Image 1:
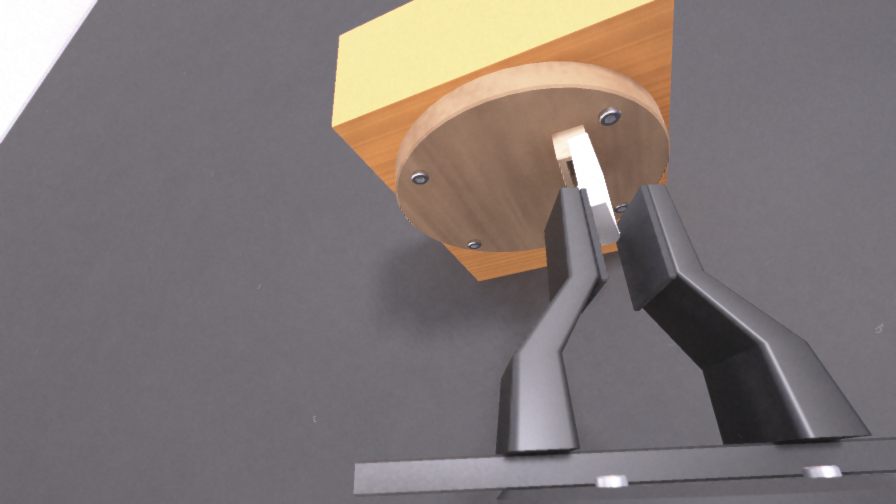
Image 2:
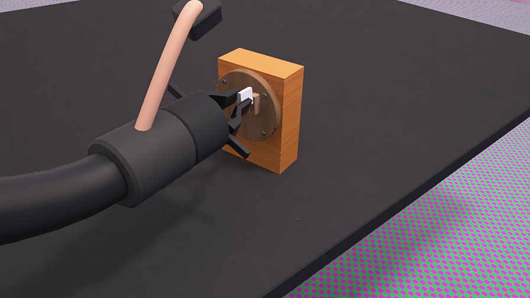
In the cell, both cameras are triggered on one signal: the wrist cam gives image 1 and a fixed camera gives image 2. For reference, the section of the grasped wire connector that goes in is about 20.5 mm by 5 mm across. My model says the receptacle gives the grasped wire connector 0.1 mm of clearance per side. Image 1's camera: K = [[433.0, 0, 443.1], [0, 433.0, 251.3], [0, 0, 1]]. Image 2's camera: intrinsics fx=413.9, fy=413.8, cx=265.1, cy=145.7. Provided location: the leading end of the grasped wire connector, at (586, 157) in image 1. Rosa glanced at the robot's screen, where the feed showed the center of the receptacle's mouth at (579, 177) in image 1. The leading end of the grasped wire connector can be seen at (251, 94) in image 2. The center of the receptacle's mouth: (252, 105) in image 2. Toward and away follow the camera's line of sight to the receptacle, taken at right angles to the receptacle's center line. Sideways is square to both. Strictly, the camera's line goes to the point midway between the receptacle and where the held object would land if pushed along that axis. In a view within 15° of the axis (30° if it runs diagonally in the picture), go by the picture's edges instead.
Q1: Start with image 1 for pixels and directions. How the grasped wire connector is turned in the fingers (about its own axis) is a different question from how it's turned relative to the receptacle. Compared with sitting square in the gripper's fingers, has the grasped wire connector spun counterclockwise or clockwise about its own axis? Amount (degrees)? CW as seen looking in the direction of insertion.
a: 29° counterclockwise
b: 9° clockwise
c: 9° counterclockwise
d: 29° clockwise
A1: a
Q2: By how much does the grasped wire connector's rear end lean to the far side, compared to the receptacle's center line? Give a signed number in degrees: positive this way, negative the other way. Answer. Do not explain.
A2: -1
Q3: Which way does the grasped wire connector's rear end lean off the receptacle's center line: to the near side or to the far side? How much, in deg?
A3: 1° to the near side
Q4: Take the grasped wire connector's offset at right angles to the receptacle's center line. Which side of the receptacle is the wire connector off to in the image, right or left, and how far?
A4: Right, 3.4 mm
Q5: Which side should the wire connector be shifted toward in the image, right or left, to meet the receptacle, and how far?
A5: Left, 3.4 mm
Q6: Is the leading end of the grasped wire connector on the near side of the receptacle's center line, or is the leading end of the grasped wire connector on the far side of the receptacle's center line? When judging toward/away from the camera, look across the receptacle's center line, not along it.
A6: Near side
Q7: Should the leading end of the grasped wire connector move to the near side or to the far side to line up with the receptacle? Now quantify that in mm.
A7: 18.2 mm to the far side
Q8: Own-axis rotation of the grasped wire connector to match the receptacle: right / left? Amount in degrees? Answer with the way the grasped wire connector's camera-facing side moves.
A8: 6° right
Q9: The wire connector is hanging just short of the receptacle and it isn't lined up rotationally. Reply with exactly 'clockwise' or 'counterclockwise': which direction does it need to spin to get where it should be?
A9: clockwise
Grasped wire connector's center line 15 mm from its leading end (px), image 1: (597, 200)
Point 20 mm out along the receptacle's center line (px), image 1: (592, 229)
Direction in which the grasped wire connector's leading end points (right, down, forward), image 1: [-0.04, -0.88, 0.48]
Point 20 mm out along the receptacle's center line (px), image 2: (242, 111)
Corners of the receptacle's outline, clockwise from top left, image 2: (250, 97), (253, 98), (253, 113), (250, 111)
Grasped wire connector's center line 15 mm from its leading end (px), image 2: (243, 99)
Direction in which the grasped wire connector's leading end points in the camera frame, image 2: [0.58, -0.44, 0.69]
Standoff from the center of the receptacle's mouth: 6.4 mm
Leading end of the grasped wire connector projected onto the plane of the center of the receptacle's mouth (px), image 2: (254, 92)
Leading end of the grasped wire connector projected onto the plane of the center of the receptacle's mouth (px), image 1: (581, 140)
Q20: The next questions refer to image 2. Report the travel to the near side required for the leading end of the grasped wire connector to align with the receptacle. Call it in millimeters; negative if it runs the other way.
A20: -14.6
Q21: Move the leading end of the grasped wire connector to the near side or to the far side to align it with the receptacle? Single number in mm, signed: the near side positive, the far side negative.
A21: -14.6
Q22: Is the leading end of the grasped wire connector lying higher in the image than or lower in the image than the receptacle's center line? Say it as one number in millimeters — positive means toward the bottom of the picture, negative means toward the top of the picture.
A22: -11.4
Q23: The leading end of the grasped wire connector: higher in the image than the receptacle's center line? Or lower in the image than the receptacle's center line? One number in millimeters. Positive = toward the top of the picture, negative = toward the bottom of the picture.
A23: 11.4
